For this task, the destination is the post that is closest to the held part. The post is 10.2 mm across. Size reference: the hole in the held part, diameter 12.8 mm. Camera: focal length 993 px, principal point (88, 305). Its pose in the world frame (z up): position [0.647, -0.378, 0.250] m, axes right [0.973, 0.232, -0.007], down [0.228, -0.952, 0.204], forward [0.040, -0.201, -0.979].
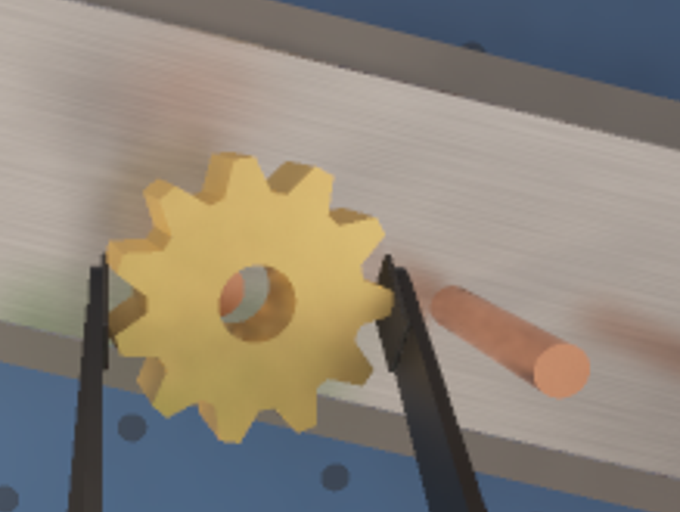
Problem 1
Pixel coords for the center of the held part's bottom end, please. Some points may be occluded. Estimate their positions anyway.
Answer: (233, 287)

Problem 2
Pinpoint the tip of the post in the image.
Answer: (215, 289)

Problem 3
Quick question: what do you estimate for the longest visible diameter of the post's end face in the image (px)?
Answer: 57

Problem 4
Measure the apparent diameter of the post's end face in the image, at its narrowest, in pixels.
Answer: 55

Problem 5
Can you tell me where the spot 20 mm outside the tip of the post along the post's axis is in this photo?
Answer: (230, 313)

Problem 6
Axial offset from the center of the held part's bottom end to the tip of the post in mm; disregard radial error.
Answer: Can't tell exactly when looking along the axis: about 0 to 8 mm. A side view would settle it.

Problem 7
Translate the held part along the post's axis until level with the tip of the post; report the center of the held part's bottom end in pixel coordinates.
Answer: (230, 283)

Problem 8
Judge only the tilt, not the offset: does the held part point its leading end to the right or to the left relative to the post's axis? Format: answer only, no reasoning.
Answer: left

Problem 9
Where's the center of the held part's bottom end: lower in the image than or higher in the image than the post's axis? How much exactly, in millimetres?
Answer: 1.1 mm higher

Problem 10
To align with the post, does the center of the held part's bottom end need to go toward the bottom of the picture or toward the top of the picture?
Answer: down

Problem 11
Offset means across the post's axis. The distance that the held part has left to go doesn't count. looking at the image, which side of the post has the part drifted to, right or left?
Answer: right

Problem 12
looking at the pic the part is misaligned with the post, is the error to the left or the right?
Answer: to the right

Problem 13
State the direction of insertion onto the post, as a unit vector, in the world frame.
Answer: [0.00, 0.00, -1.00]

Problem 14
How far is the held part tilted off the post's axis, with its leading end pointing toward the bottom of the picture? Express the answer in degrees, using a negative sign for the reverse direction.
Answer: -0.3

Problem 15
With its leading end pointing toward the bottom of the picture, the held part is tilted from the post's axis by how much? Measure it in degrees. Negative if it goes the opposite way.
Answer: -0.3

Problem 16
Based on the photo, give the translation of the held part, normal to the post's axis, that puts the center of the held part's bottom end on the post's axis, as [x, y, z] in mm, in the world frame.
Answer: [-2.2, -1.6, 0.0]

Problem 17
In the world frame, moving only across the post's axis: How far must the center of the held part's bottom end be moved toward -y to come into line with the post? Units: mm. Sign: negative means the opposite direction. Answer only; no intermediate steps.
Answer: 1.6

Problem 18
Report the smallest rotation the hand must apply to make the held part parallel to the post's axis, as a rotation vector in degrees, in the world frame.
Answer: [2, -8, 0]

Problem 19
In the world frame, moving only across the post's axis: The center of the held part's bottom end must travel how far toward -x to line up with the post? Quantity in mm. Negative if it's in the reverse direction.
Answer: 2.2
